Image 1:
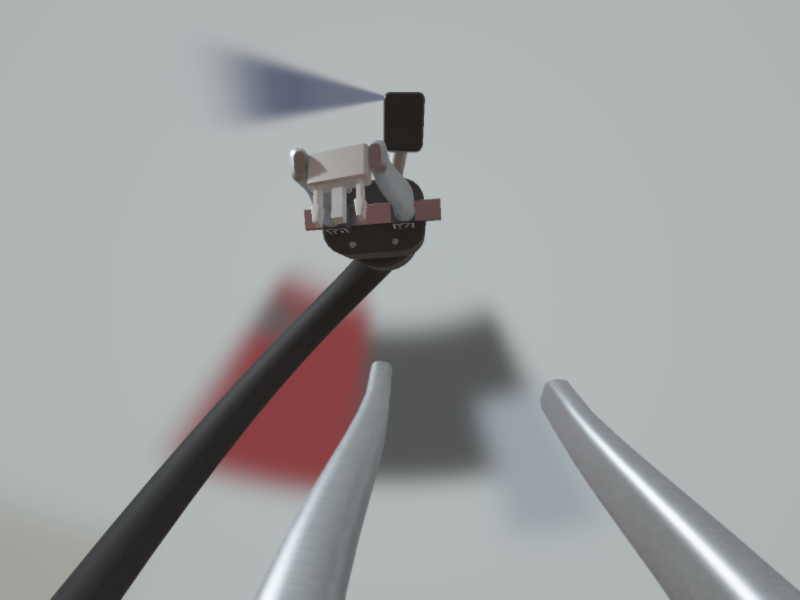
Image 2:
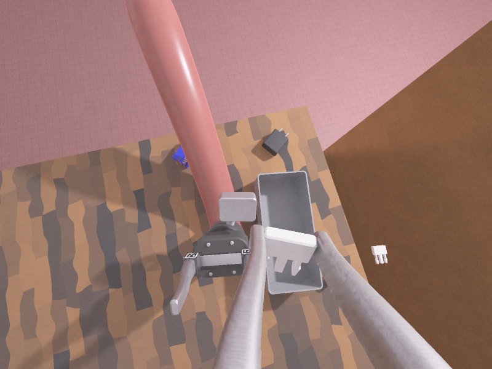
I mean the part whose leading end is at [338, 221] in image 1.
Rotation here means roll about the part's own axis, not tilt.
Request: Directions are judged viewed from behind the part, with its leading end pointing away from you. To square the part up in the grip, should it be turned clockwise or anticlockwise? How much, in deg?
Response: 6.4° anticlockwise
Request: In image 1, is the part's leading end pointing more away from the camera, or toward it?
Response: toward
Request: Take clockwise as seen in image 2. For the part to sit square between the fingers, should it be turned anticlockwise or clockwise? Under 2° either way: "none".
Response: anticlockwise
